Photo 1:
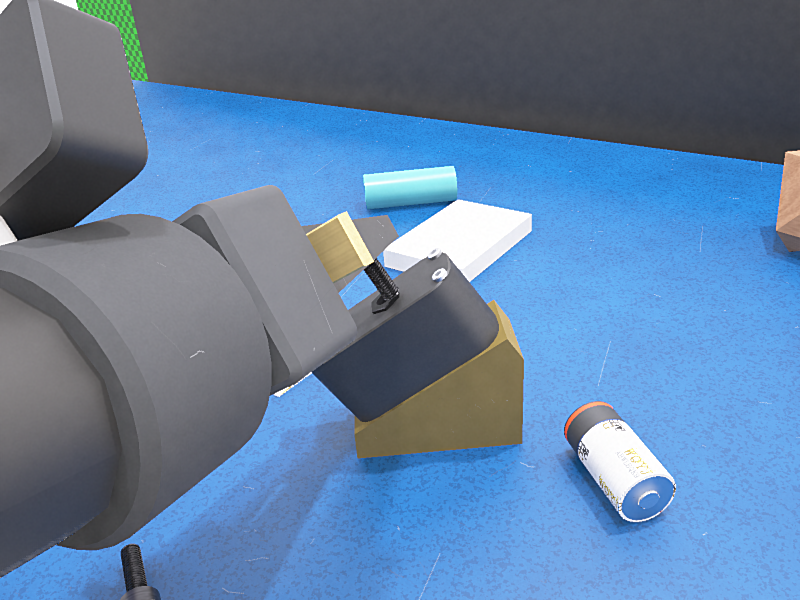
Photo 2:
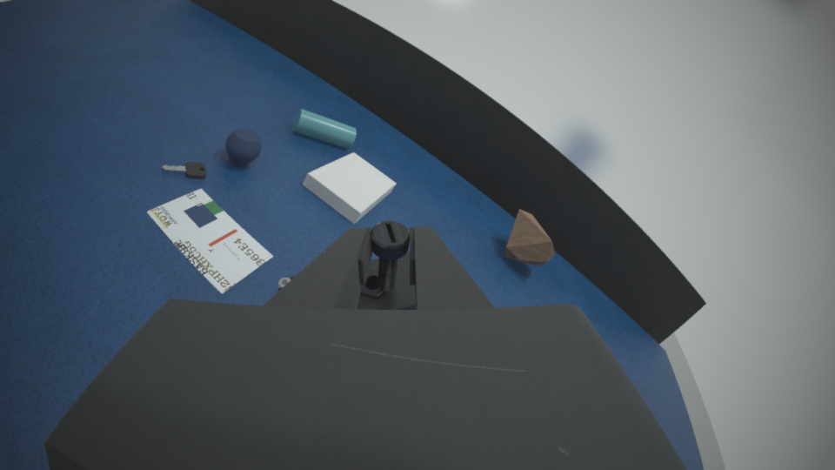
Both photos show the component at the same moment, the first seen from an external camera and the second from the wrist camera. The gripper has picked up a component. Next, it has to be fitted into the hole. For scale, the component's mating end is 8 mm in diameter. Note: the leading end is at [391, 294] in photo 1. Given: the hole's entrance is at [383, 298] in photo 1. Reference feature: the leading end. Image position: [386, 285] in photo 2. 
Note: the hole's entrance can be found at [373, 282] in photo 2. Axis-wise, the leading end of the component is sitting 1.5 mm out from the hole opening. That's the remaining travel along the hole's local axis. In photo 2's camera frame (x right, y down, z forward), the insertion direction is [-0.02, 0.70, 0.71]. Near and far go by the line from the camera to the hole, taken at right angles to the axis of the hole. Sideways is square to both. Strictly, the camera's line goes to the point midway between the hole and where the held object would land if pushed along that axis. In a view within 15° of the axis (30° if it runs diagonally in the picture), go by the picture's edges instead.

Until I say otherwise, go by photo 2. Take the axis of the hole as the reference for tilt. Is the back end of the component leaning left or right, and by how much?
Right, 6°
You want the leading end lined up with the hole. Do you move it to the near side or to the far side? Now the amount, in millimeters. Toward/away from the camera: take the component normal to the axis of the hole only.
Far side, 4 mm
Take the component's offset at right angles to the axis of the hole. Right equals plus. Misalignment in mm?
6 mm
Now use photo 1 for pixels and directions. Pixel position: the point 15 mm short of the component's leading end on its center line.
[373, 269]
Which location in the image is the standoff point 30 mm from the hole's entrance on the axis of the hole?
[341, 250]
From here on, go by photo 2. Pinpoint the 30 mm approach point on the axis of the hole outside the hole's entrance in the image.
[367, 238]
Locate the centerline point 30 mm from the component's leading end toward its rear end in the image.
[390, 241]
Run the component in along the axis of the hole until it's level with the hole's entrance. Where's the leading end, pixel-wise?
[386, 287]
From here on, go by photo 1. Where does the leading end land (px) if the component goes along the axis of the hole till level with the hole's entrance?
[393, 297]
